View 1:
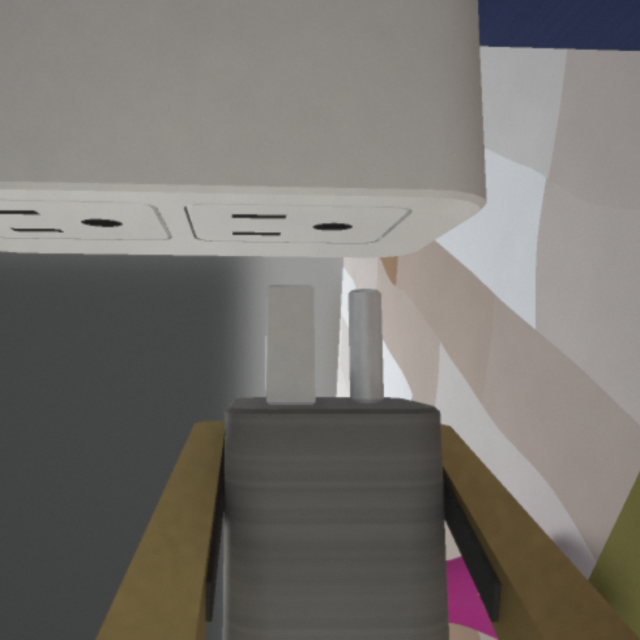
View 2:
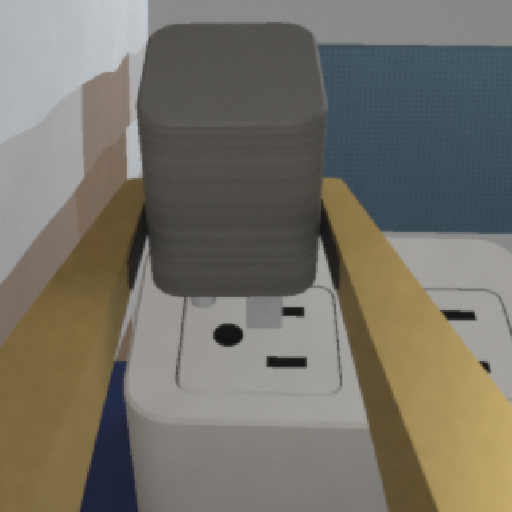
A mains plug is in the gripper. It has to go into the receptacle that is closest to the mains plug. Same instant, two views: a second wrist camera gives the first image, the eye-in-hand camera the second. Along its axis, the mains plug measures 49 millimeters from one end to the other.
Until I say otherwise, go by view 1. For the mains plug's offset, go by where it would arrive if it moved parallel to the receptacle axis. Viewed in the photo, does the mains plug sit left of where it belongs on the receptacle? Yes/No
No
